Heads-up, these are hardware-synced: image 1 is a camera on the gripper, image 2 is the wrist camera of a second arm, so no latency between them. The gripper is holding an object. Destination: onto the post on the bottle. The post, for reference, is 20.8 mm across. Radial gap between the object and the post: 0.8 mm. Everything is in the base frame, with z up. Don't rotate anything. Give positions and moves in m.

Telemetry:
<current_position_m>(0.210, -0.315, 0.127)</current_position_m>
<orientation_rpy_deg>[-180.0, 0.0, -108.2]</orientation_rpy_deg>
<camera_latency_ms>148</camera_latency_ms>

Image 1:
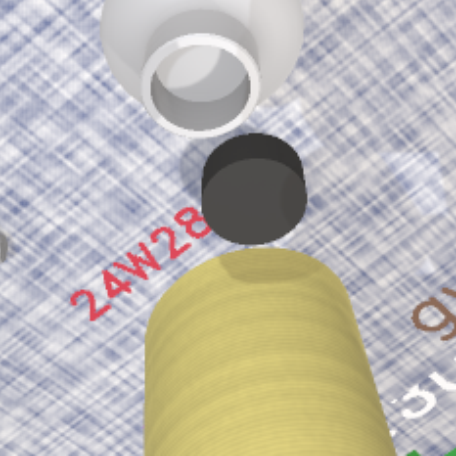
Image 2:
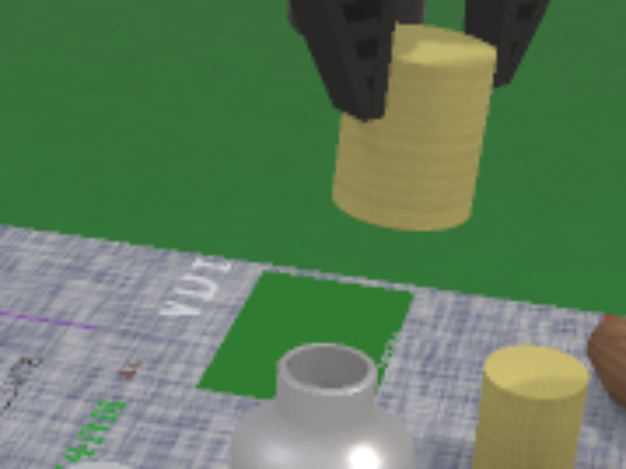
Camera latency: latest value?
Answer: 148 ms
